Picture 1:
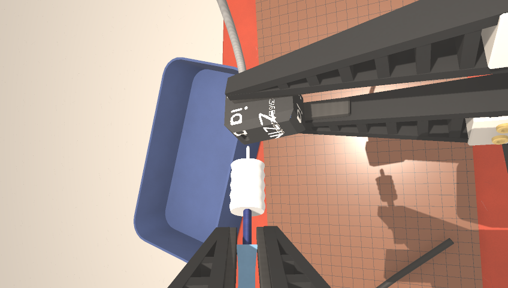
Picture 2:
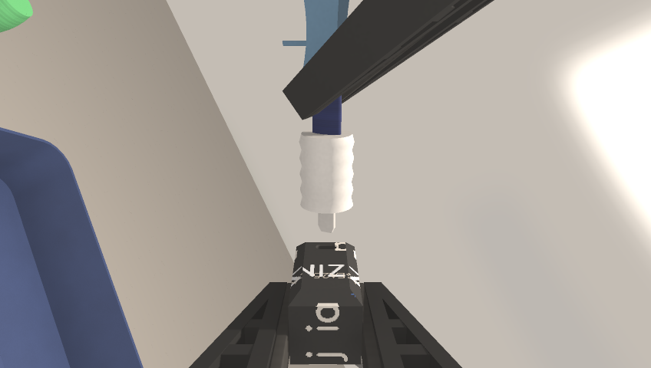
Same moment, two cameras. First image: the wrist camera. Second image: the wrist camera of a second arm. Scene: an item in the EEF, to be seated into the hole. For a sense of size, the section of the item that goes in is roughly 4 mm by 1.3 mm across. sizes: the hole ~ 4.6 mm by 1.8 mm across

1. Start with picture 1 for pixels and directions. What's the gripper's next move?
Roll the item 25° counterclockwise, as seen from its tail end. Move the item 1.1 mm left and 0.5 mm to the far side. Then guide it straight in.
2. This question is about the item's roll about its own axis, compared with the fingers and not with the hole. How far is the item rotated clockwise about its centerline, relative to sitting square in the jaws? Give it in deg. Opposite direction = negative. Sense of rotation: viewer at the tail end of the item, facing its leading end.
0
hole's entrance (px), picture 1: (244, 137)
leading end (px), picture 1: (248, 148)
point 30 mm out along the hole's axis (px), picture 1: (243, 220)
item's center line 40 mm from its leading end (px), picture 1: (246, 269)
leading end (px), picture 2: (326, 231)
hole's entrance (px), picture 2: (326, 246)
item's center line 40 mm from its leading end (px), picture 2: (326, 47)
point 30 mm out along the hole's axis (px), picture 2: (326, 119)
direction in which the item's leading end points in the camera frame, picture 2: [0.00, 0.95, 0.32]
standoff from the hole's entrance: 4.5 mm
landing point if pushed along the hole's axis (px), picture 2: (326, 249)
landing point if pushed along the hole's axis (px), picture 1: (248, 136)
